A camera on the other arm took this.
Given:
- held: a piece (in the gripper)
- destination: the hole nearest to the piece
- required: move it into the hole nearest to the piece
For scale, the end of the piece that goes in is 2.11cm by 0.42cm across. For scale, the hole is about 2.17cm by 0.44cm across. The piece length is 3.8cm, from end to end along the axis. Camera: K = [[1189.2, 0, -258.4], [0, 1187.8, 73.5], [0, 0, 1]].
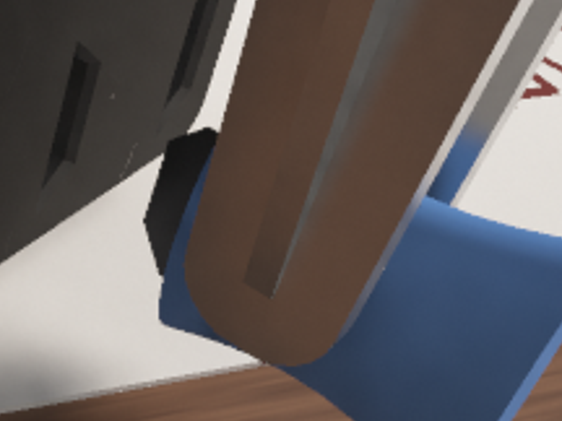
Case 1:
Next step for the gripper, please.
It's lined up and straight, so guide it straight in.
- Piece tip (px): [161, 177]
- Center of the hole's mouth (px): [71, 124]
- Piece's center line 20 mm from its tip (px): [332, 278]
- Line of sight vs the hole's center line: 67 degrees
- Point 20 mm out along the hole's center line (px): [224, 213]
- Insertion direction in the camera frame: [-0.65, -0.45, 0.61]
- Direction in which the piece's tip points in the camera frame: [-0.65, -0.46, 0.61]
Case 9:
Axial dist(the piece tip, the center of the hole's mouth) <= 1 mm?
No
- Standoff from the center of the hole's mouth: 1.2 cm
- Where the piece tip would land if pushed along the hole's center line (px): [71, 124]
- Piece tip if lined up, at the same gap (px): [161, 177]
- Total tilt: 0 degrees
